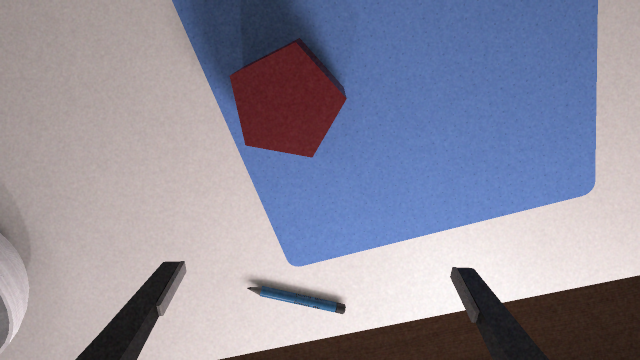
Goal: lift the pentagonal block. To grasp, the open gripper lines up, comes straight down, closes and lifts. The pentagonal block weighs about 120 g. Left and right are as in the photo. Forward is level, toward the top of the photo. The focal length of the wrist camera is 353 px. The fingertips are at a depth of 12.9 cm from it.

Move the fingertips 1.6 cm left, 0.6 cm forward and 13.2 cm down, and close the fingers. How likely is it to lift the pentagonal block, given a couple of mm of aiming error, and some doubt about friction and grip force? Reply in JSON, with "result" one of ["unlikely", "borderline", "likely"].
{"result": "likely"}

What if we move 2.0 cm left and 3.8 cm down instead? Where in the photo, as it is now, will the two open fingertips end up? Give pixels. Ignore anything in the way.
(173, 212) and (381, 217)

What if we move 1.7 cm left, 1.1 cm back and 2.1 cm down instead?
(168, 255) and (391, 260)
